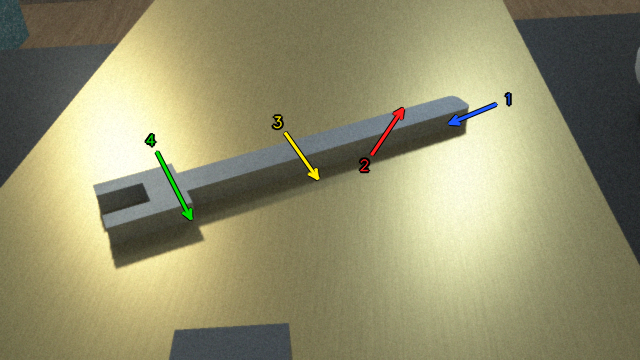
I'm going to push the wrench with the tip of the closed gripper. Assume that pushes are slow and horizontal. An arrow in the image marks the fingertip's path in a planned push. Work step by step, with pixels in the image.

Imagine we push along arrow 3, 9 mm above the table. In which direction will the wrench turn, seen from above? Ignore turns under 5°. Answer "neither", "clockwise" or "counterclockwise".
Center of mass: (284, 160)
Path: (285, 133) to (317, 178)
Looking along the push, its line passes 13 mm left of the center of mass.
Pushing on the left turns it clockwise.
Answer: clockwise
